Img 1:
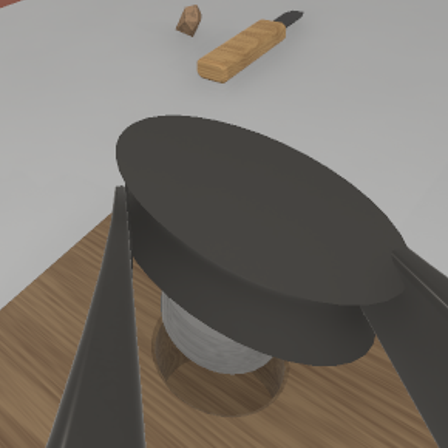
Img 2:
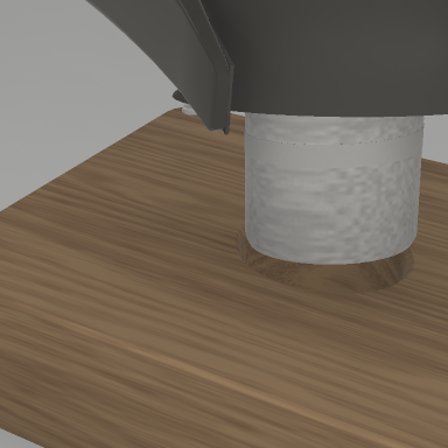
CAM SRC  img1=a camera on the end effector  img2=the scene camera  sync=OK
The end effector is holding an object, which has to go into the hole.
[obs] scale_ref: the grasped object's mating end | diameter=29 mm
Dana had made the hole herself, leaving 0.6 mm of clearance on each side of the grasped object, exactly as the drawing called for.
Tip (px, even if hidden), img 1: [219, 314]
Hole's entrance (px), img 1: [217, 348]
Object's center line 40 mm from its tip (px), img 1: [240, 211]
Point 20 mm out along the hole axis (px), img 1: [217, 289]
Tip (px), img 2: [329, 239]
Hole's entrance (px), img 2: [323, 249]
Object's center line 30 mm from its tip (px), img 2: [334, 64]
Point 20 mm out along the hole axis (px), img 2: [340, 146]
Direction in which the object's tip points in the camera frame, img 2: [0.08, 0.92, 0.39]
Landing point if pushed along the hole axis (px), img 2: [324, 264]
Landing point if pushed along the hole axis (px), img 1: [219, 327]

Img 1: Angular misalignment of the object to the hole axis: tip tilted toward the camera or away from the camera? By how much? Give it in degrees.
Away, 10 degrees

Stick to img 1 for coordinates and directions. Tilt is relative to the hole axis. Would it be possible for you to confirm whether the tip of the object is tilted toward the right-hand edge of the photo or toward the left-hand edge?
It is tilted toward the left-hand edge.

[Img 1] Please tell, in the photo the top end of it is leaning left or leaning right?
right

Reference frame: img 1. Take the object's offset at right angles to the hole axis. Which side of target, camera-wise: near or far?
Far.

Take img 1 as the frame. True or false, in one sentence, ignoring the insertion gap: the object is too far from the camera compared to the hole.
True, it is too far from the camera.
